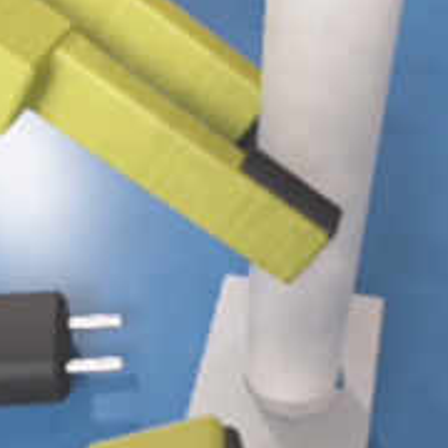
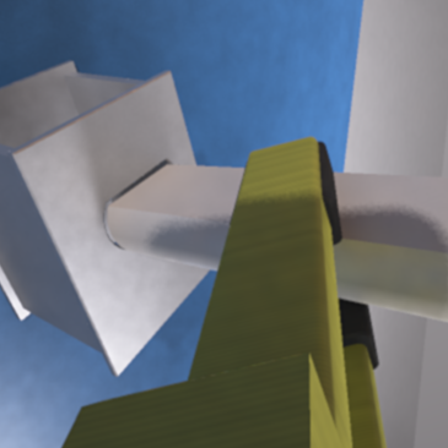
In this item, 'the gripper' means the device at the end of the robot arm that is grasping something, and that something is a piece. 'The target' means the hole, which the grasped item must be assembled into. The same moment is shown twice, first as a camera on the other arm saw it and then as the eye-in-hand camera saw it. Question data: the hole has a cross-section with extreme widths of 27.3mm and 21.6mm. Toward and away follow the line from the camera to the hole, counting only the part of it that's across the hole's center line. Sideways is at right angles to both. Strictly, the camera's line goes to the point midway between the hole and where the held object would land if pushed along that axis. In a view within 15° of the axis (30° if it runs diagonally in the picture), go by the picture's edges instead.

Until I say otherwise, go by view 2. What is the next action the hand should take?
Tilt the piece's rear end 6° down in the image and 8° away from the camera, pivoting on its leading end. Move the piece 1 mm up in the image and 1 mm away from the camera. Then slide it straight in.
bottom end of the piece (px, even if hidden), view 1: (290, 371)
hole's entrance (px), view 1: (294, 375)
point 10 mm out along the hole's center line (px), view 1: (296, 353)
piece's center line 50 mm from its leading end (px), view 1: (308, 218)
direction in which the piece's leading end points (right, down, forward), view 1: [-0.05, 0.72, 0.69]
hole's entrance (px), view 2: (146, 201)
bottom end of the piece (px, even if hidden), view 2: (146, 205)
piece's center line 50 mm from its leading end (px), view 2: (280, 221)
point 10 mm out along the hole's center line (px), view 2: (170, 209)
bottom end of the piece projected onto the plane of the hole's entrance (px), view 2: (143, 204)
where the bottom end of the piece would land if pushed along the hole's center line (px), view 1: (290, 374)

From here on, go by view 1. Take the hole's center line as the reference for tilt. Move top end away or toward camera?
toward

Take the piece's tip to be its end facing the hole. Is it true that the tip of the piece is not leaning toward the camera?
No
